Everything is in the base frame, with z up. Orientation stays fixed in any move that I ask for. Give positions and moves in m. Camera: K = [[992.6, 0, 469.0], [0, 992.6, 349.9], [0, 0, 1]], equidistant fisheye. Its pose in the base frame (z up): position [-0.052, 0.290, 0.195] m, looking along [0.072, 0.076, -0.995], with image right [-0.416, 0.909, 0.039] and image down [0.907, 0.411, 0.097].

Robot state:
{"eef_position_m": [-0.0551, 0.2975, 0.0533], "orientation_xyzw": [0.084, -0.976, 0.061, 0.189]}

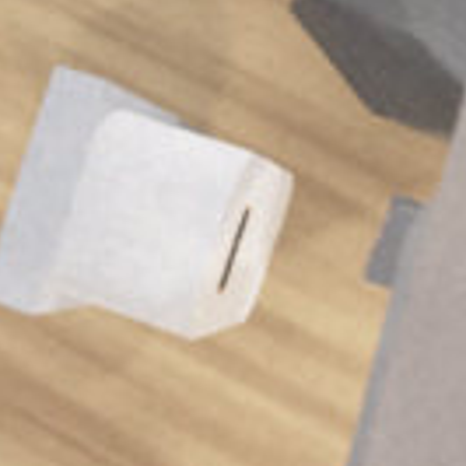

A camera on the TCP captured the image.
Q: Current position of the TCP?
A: [-0.0551, 0.2975, 0.0533]
